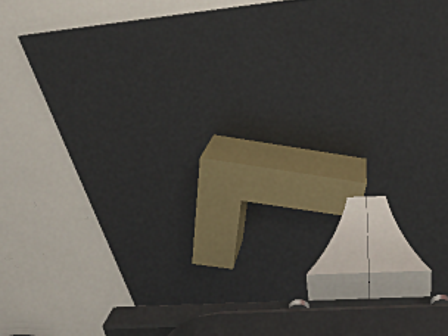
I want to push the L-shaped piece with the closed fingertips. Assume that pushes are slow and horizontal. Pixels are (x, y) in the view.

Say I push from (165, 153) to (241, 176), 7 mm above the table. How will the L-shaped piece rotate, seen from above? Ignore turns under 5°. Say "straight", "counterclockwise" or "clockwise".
straight
